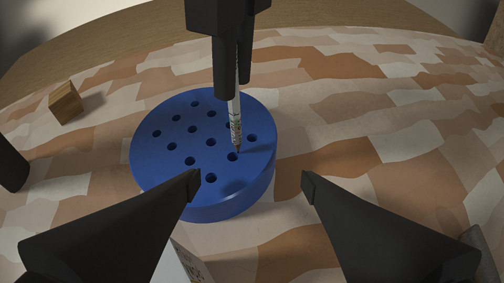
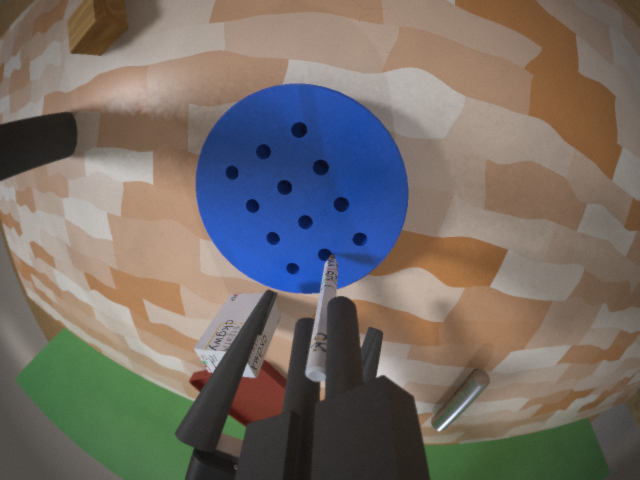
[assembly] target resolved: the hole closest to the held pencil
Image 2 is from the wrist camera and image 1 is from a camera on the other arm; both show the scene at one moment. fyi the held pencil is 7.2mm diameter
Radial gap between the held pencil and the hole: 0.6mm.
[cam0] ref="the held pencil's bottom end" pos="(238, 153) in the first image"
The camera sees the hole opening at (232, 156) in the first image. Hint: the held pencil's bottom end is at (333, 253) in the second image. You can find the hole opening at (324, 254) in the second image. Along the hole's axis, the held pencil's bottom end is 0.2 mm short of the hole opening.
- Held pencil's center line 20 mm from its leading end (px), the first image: (236, 134)
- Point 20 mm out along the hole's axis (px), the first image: (229, 138)
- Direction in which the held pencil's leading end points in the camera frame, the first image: [0.01, 0.66, 0.75]
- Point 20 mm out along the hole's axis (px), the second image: (320, 273)
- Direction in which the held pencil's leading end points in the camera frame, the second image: [0.10, -0.38, 0.92]
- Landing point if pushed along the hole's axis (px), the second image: (333, 253)
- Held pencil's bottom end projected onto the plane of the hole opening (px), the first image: (238, 153)

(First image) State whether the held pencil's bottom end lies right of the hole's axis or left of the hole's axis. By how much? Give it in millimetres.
4.3 mm right

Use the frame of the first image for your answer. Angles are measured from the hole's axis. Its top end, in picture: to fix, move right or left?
left

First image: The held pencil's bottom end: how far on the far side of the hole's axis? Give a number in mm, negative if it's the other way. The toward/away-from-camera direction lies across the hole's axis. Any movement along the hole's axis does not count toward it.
2.1

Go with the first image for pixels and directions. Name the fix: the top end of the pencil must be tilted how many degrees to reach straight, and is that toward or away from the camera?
2.7 degrees toward the camera

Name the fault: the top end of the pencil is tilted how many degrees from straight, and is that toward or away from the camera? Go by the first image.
2.7 degrees away from the camera

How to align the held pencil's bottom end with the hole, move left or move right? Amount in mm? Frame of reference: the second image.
4.3 mm left

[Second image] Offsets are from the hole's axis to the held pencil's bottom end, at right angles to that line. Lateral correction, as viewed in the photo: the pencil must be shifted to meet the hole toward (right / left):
Left
